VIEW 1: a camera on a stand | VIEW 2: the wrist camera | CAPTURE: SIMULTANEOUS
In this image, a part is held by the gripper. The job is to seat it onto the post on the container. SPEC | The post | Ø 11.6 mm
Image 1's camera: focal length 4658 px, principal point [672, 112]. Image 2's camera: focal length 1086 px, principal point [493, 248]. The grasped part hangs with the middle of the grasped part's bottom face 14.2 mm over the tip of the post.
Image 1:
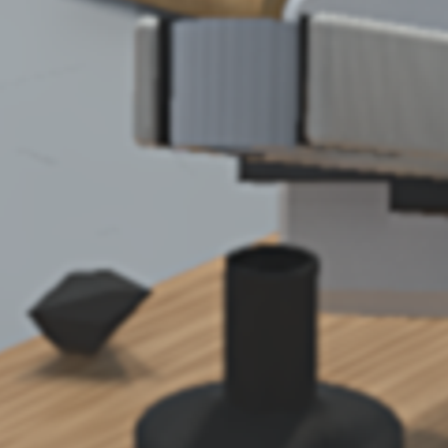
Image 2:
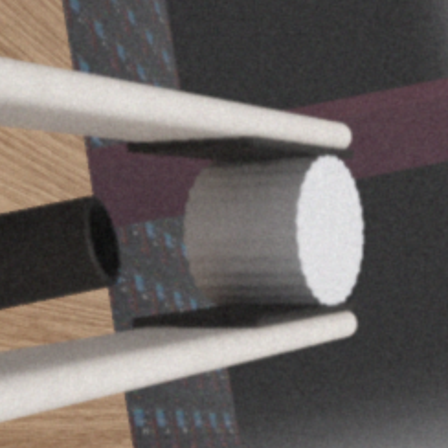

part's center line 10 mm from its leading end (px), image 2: [296, 231]
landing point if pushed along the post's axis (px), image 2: [113, 256]
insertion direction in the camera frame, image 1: [-0.04, 0.95, 0.32]
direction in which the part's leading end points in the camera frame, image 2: [-0.96, 0.02, 0.29]
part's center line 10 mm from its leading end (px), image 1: [251, 64]
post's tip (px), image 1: [271, 258]
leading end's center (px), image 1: [249, 149]
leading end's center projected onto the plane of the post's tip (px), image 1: [248, 261]
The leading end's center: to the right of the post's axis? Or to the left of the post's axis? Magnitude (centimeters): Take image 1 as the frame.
left, 0.28 cm
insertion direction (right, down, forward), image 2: [-0.98, 0.20, -0.04]
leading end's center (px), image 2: [224, 233]
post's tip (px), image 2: [104, 240]
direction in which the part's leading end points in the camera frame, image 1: [-0.01, 1.00, -0.06]
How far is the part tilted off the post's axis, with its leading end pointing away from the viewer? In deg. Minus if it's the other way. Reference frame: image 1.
-22
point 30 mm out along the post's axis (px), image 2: [344, 191]
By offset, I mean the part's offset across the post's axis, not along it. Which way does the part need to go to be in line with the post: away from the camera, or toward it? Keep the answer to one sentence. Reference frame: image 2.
It needs to go toward the camera.
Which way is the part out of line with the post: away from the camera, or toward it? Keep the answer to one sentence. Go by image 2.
It is out of line away from the camera.
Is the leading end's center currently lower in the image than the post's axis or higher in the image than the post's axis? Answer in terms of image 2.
lower
